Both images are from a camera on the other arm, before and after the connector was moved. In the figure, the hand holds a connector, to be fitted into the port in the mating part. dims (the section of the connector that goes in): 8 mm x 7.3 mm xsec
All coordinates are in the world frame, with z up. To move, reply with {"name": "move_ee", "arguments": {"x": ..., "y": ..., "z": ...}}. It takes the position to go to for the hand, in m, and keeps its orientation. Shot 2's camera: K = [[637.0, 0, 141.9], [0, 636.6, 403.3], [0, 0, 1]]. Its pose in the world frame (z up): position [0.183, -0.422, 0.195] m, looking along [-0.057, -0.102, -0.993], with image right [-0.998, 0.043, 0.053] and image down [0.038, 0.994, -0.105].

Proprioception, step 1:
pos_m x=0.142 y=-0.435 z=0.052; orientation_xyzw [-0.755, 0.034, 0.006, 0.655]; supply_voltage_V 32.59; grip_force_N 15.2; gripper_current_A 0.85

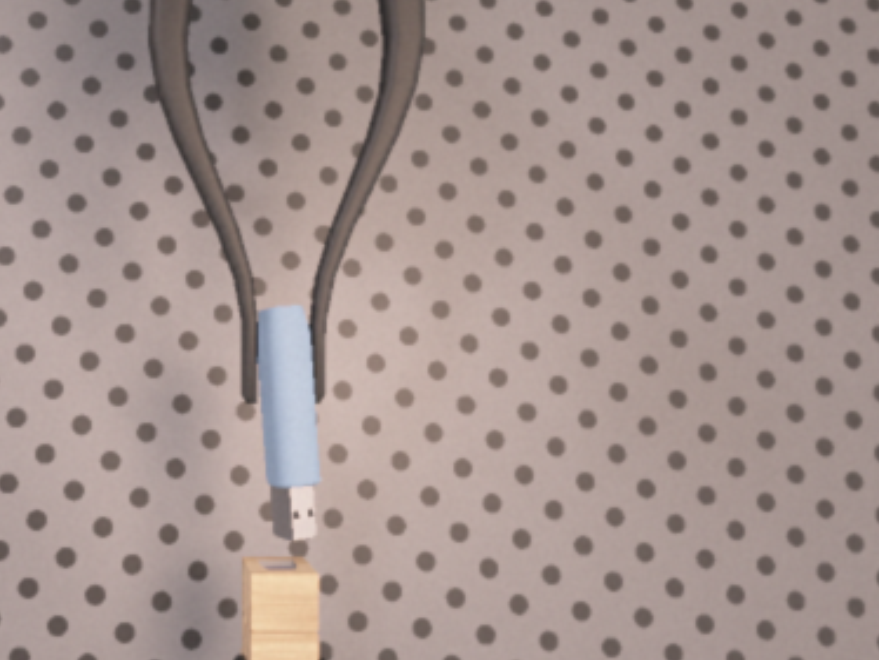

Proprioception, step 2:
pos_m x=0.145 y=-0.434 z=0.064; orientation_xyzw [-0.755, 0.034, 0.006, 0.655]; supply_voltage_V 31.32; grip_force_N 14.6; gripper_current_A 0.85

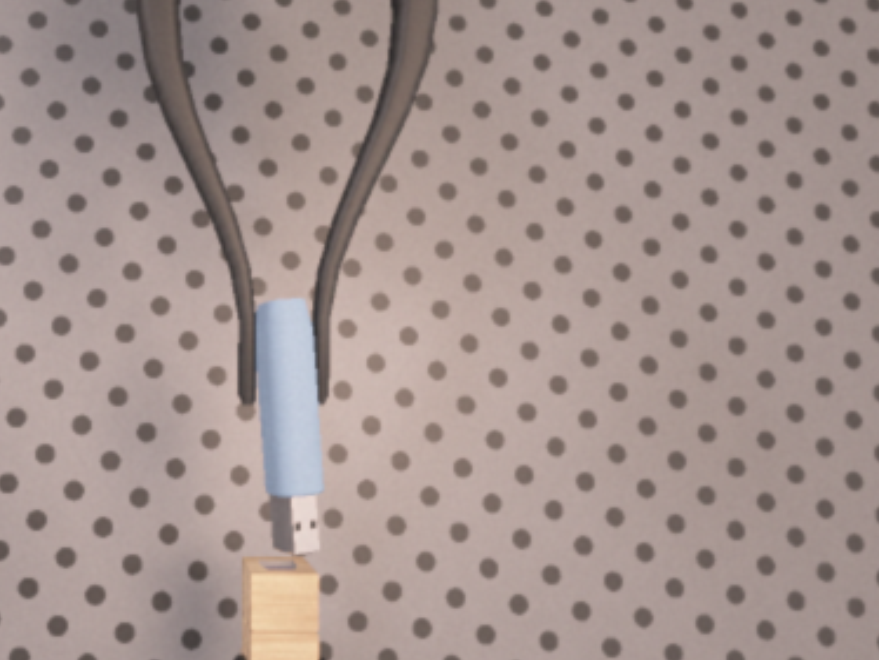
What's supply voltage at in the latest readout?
31.32 V

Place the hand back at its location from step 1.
{"name": "move_ee", "arguments": {"x": 0.142, "y": -0.435, "z": 0.052}}
